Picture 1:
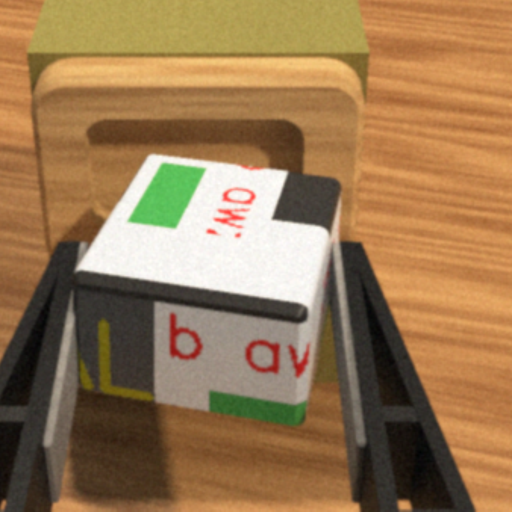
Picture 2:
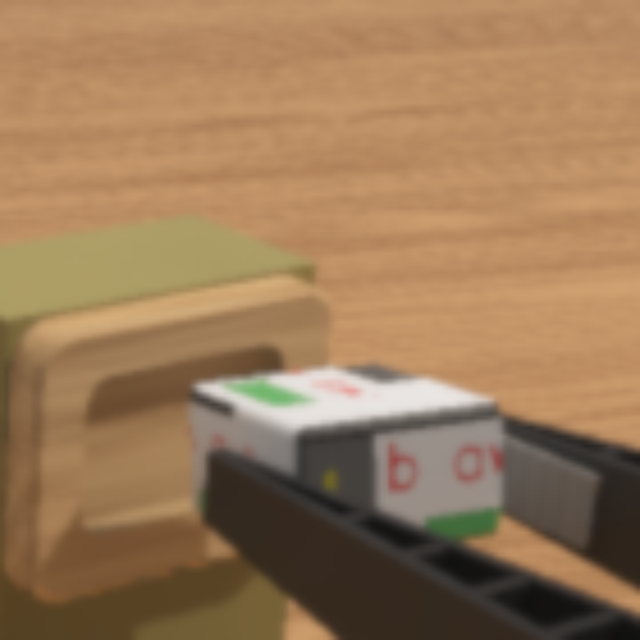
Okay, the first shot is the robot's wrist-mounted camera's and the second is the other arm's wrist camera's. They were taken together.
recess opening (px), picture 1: (195, 178)
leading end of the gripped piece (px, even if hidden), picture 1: (241, 215)
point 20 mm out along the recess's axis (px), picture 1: (189, 287)
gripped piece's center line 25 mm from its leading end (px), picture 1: (189, 344)
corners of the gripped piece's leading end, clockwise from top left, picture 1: (154, 157), (334, 180), (329, 273), (154, 247)
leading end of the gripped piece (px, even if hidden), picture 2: (284, 436)
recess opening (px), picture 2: (184, 438)
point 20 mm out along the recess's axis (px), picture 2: (296, 495)
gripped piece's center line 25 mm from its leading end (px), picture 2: (395, 481)
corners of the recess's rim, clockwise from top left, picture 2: (87, 380), (286, 340), (274, 492), (80, 539)
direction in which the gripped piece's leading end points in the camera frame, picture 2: [-0.35, -0.23, 0.91]
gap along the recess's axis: 10 mm
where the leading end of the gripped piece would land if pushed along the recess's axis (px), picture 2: (227, 408)
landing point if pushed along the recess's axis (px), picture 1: (241, 162)
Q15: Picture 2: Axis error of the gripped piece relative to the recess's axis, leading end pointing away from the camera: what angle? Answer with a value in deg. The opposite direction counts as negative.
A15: 16
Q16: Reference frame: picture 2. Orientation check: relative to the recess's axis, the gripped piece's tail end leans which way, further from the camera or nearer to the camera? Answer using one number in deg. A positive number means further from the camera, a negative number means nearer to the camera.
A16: -16
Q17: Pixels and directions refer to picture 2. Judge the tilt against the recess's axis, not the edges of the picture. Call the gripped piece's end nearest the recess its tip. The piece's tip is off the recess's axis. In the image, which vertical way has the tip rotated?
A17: Down
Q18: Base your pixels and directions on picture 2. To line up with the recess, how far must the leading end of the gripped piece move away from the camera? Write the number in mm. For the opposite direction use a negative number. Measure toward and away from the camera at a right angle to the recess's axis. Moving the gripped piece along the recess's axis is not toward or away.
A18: -4
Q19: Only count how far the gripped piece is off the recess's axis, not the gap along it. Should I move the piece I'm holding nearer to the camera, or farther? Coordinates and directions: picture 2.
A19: I should move it nearer.
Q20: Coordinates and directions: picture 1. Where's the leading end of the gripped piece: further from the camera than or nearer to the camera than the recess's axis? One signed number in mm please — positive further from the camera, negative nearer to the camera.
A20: -3
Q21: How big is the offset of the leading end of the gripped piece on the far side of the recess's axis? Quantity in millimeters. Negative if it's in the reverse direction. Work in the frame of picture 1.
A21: -3
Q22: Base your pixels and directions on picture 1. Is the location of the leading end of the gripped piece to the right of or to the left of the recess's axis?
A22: right
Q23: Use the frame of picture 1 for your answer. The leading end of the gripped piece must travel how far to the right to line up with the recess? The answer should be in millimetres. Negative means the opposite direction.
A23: -6
